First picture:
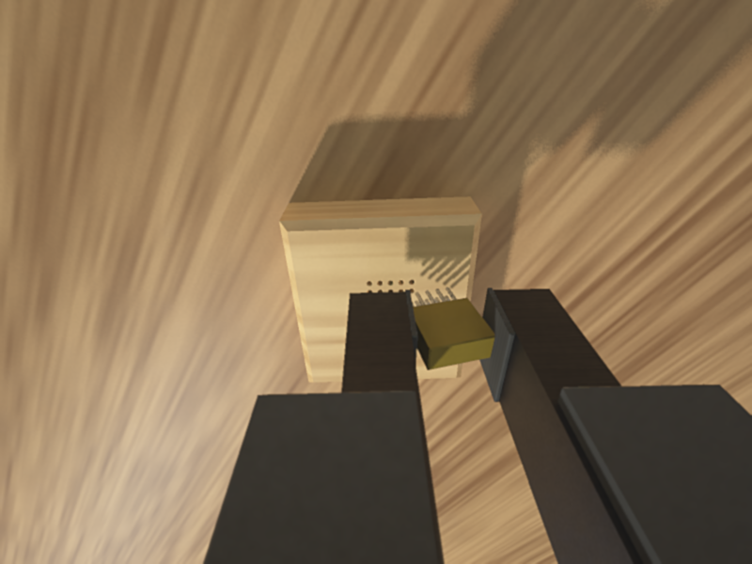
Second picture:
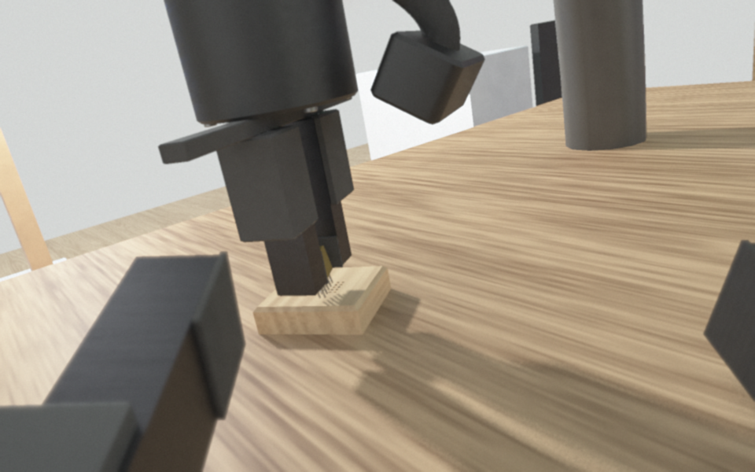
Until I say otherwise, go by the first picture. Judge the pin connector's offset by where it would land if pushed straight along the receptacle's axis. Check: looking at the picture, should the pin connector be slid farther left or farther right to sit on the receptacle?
Farther left
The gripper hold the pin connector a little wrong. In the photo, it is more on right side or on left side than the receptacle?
Right side
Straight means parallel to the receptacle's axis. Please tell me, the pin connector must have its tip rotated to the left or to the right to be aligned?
To the right.
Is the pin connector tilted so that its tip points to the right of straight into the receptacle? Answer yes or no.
no
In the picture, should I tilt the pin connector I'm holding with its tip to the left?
No
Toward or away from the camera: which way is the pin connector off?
Away from the camera
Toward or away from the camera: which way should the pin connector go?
Toward the camera
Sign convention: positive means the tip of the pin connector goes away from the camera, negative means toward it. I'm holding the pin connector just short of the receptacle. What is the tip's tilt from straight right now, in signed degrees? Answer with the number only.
-5
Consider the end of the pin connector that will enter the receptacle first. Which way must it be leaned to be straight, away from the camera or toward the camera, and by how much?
Away from the camera, 5°
